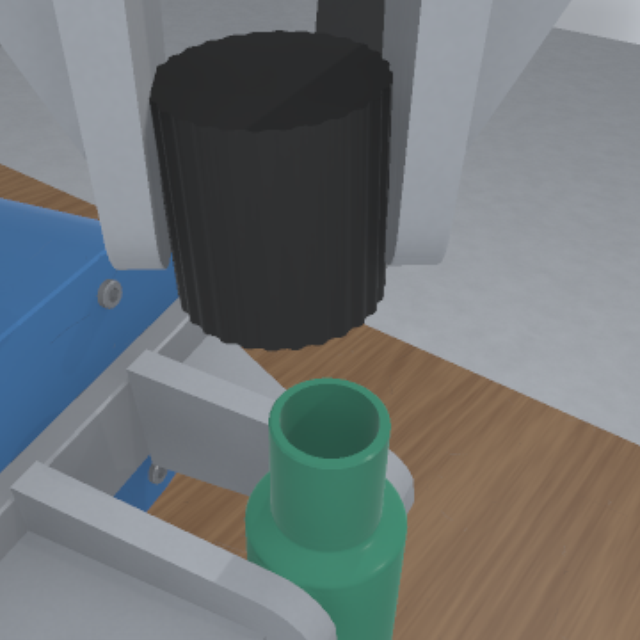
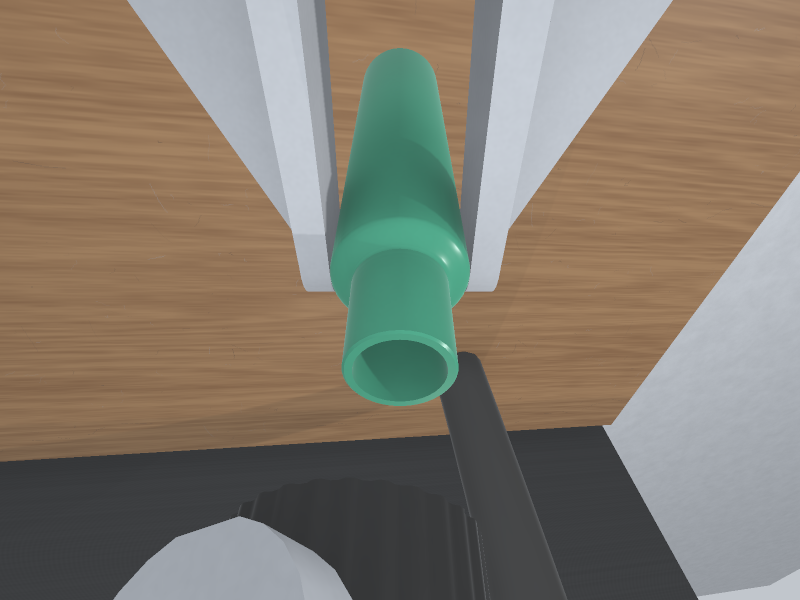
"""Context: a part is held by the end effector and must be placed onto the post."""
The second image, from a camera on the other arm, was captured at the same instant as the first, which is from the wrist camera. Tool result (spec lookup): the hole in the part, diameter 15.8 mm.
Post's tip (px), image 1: (329, 419)
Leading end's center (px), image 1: (281, 282)
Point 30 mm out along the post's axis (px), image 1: (337, 216)
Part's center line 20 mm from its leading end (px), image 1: (270, 107)
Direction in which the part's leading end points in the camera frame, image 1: [0.06, 0.80, 0.60]
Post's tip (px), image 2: (400, 372)
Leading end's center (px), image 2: (355, 544)
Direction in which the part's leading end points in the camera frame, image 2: [0.00, -0.64, 0.77]
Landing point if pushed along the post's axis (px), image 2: (368, 349)
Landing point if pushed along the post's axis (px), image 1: (283, 427)
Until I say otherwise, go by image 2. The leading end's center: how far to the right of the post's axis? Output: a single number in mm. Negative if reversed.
-4.1
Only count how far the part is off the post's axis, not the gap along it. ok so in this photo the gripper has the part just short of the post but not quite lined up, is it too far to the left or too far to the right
too far to the left
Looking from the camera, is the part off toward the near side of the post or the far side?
Near side
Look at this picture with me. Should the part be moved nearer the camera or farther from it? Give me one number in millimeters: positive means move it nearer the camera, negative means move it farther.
-4.2 mm
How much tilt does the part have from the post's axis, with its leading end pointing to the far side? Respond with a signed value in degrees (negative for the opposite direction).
3
